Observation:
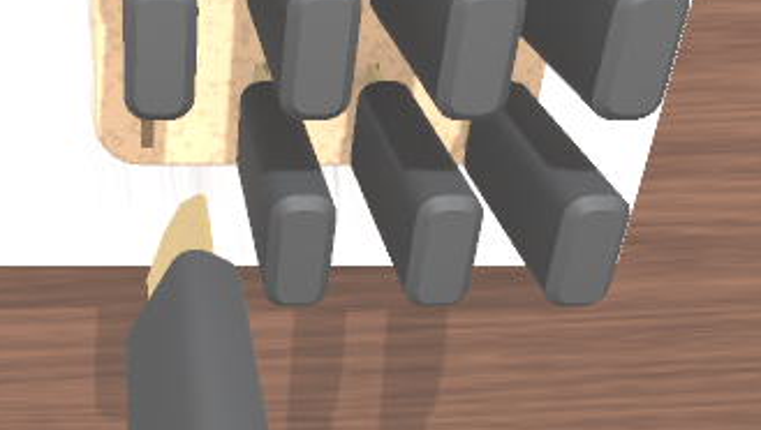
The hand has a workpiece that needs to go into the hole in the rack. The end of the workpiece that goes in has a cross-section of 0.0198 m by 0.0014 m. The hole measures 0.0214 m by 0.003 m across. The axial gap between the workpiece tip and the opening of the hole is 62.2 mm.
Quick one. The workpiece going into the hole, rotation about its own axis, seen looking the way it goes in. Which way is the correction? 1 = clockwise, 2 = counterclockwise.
2

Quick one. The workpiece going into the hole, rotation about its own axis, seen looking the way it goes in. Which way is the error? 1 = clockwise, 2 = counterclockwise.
1

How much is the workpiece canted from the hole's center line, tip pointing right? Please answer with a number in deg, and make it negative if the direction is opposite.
0

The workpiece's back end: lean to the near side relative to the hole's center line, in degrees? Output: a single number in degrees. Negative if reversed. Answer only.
0

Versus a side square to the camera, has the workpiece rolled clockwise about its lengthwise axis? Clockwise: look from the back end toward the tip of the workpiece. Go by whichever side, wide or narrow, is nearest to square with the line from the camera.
yes

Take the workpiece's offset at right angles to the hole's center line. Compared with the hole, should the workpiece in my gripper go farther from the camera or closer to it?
It should go farther from the camera.
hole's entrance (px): [147, 106]
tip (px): [174, 217]
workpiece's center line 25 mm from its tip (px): [180, 287]
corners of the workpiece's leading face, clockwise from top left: [181, 202], [184, 204], [167, 233], [163, 231]
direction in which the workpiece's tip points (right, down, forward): [0.00, -0.53, 0.85]
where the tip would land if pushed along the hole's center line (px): [162, 95]
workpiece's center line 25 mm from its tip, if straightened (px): [180, 287]
